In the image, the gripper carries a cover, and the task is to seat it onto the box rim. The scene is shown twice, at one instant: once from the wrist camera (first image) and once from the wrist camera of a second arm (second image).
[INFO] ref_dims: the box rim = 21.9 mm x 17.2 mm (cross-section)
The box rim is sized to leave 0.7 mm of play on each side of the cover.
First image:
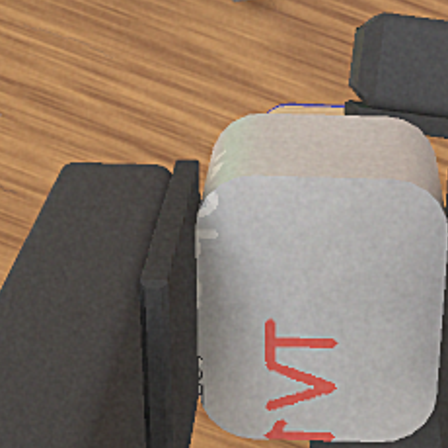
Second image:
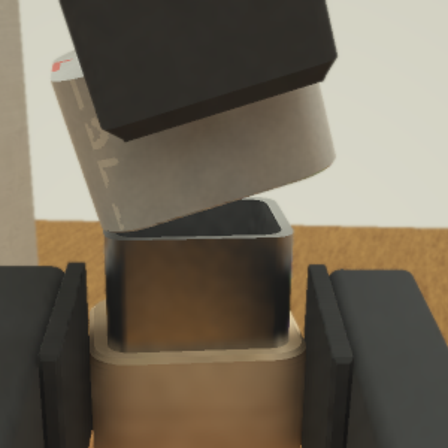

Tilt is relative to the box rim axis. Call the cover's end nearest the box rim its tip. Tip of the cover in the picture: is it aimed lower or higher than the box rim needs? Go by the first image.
higher

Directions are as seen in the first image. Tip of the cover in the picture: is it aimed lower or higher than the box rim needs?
higher

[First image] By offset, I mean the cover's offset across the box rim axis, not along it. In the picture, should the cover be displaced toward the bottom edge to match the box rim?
Yes

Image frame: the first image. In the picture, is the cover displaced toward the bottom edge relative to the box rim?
No

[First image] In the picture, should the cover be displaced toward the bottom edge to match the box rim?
Yes
